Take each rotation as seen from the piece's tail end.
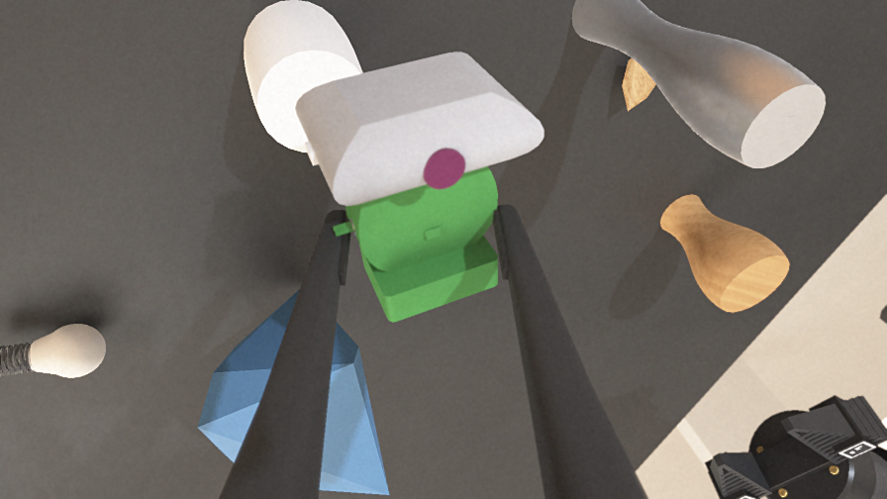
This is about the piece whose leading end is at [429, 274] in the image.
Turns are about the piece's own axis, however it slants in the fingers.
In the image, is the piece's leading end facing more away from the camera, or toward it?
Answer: away
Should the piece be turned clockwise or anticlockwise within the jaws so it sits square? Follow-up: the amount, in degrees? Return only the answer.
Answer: 20° clockwise
